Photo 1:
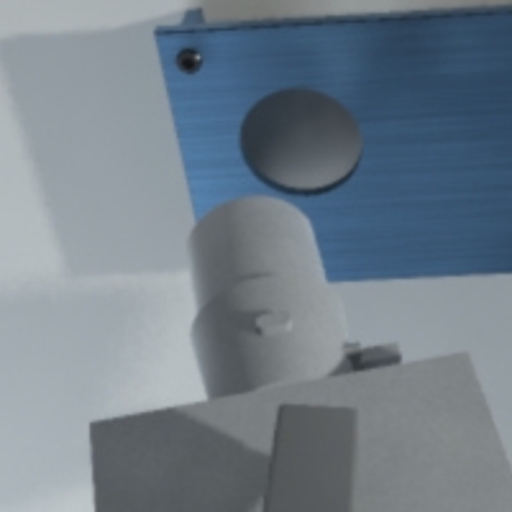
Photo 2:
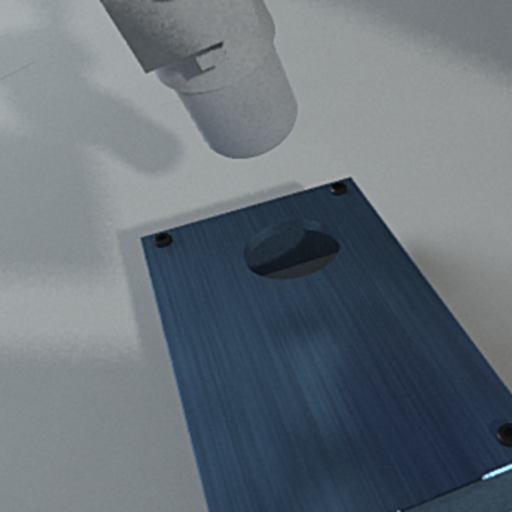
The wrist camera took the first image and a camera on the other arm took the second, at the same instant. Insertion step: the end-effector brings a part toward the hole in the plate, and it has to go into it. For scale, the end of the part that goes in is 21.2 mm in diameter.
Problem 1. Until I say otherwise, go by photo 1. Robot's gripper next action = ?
Tilt the part's back end 17° to the left and 8° nearer to the camera, pivoting on its tip. Shift the part 5.7 mm to the right and 3.2 mm nearer to the camera. Then slide it straight in.
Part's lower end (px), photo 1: (249, 240)
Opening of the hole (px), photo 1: (300, 144)
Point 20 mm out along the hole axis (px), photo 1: (291, 200)
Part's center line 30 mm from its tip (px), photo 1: (280, 381)
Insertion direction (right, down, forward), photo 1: [0.00, -0.59, 0.80]
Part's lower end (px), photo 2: (251, 122)
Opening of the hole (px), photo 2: (291, 248)
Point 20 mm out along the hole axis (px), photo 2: (275, 174)
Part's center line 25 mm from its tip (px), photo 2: (200, 19)
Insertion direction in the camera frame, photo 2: [0.08, 0.69, 0.72]
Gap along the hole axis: 29.6 mm
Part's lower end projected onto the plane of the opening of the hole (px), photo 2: (278, 235)
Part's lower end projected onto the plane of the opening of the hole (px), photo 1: (268, 152)
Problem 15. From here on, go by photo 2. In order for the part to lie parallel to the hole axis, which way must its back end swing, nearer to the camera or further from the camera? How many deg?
Further, 16°
